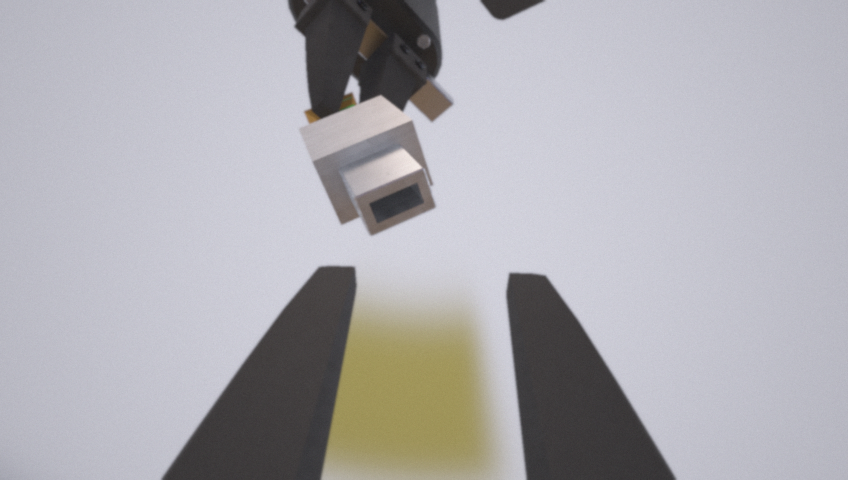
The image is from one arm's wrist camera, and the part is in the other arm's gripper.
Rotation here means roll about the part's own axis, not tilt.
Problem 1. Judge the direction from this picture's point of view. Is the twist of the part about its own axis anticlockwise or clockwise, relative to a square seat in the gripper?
Clockwise
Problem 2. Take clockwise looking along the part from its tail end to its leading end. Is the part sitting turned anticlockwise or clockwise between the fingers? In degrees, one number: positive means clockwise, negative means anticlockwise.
-27.8
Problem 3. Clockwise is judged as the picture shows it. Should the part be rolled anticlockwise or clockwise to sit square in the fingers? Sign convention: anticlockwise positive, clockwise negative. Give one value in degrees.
+27.8
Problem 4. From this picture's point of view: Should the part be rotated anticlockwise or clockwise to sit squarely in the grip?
Anticlockwise
